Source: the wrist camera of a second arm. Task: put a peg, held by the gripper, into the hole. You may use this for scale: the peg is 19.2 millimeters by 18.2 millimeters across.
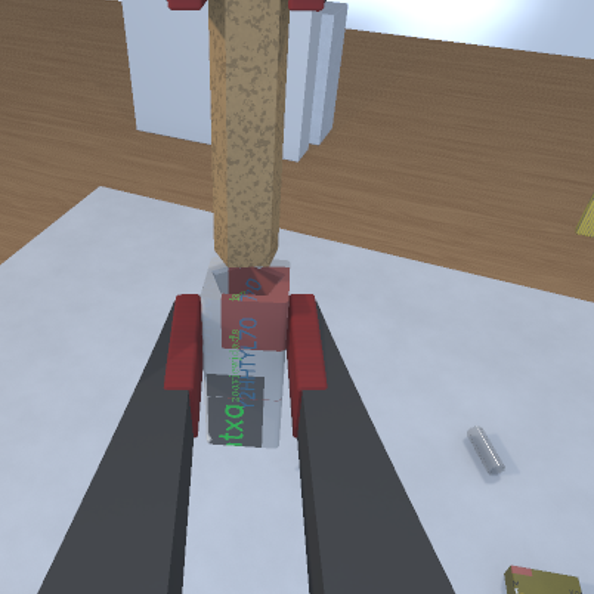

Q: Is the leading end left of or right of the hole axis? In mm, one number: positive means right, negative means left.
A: 0

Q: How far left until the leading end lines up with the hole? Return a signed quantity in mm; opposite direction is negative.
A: 0

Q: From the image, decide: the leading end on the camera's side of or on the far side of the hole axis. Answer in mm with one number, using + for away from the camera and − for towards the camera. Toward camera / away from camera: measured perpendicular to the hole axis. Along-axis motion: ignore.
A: 6

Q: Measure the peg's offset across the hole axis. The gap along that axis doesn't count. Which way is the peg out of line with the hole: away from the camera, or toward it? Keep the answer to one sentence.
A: It is out of line away from the camera.

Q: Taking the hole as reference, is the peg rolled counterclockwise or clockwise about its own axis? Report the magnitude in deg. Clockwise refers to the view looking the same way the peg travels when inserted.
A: counterclockwise, 8.0 deg

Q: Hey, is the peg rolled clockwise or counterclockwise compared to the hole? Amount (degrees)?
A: counterclockwise, 8.0 deg
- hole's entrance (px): (247, 278)
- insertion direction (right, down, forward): [0.00, 0.81, 0.59]
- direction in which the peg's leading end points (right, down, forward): [0.00, 0.81, 0.59]
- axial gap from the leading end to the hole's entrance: 5 mm
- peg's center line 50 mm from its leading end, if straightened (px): (249, 66)
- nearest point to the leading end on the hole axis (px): (247, 263)
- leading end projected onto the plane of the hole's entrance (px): (246, 269)
